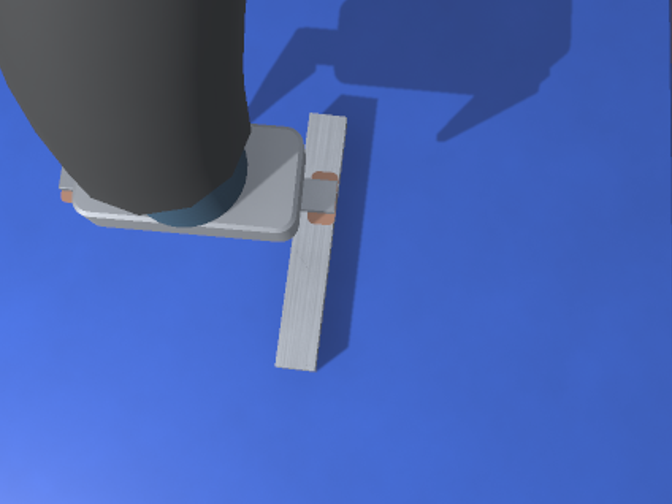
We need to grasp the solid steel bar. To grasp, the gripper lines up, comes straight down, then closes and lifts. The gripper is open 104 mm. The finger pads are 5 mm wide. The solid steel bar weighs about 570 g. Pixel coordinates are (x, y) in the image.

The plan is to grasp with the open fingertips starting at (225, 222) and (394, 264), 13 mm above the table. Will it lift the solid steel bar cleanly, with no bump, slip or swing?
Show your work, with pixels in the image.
Way in: clear.
The fingers overlap it by 8 mm from their tips.
Width at the pads: 22 mm
Once gripped, the pads press on it about 5° from head-on.
Weight: about 570 g
Center of mass: (312, 240), 3 mm horizontally from the middle of where it's gripped
The pads can hold that.
Answer: Yes
